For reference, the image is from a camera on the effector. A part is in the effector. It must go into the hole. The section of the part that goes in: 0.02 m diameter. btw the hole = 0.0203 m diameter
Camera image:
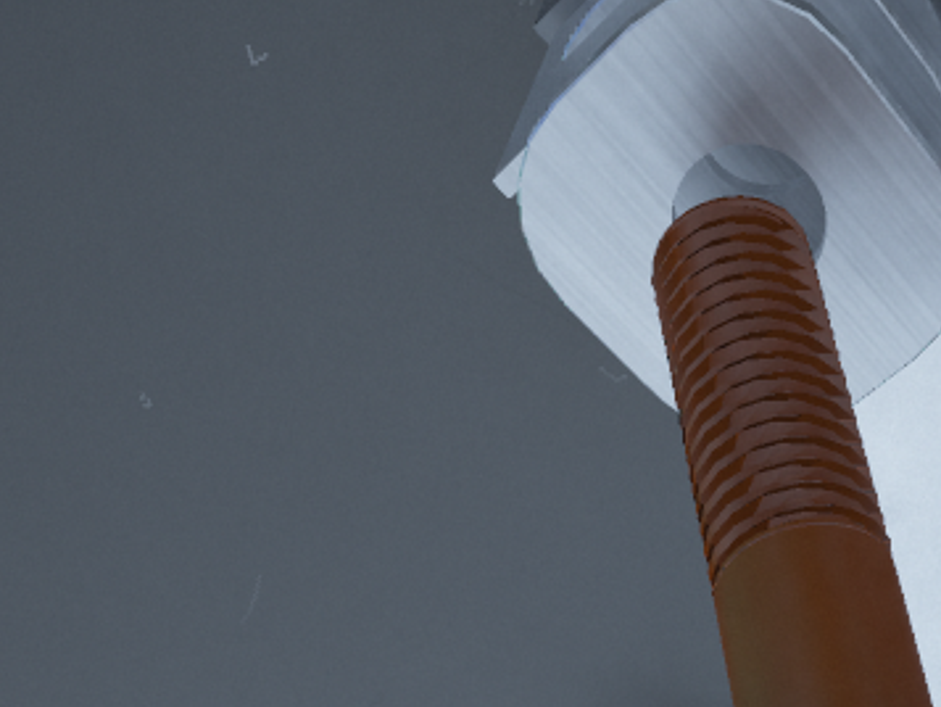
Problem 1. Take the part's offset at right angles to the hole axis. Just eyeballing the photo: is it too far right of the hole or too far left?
It's too far left.
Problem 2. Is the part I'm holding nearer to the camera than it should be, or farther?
It's nearer than it should be.
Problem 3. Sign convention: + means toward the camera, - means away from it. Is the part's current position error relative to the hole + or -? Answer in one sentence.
The error is +.
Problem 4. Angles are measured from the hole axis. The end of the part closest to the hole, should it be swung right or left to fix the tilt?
It should be swung right.
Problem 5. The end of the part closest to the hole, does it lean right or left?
It leans left.
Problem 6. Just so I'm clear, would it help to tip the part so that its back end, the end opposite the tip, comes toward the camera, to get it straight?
Yes
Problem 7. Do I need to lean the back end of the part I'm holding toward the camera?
Yes.
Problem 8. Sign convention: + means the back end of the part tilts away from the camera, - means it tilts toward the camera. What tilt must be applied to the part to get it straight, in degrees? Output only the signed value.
-12
